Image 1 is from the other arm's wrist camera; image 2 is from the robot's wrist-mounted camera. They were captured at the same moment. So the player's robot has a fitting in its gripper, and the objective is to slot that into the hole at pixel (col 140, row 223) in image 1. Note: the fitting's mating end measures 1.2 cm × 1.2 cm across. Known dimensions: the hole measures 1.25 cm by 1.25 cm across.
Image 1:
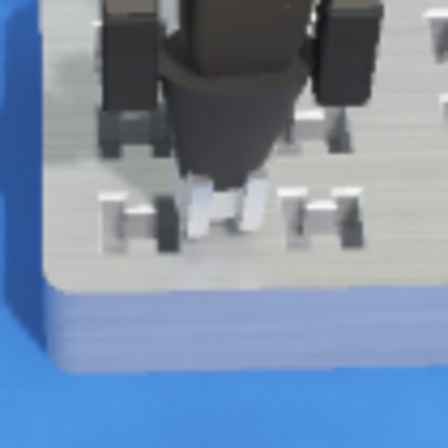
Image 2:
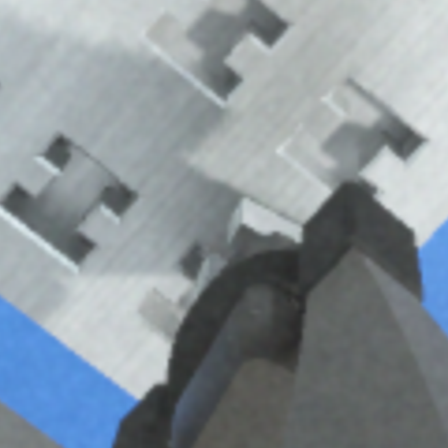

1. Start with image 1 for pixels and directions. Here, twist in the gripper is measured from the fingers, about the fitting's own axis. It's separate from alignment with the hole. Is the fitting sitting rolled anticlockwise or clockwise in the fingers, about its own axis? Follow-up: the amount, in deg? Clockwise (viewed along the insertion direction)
anticlockwise, 11°
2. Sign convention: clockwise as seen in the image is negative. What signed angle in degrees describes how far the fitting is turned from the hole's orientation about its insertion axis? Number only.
11
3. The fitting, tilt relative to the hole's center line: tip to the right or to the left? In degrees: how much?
left, 3°
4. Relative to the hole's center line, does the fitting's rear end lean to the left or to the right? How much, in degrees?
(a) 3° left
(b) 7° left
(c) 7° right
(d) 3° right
d
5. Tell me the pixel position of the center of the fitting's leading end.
x=213, y=208
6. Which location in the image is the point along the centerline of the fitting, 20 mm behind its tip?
x=229, y=104
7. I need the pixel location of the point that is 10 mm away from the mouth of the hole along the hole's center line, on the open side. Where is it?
x=142, y=174
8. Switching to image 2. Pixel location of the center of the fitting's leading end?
x=262, y=258
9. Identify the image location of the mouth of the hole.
x=203, y=309
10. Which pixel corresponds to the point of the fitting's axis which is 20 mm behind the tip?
x=260, y=320
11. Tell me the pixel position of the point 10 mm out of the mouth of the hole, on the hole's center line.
x=196, y=343
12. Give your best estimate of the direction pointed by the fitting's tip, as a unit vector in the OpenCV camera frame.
[-0.04, -0.26, 0.96]
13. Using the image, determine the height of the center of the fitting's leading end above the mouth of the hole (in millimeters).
3.2 mm
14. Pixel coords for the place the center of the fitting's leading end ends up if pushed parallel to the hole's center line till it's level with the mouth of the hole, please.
x=264, y=248
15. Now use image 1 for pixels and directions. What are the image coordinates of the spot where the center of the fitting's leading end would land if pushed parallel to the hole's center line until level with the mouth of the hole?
x=212, y=223
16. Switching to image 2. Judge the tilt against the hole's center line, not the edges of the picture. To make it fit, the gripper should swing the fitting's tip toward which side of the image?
Right
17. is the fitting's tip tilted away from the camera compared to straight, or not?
yes
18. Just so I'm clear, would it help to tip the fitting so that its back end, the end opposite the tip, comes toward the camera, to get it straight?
No
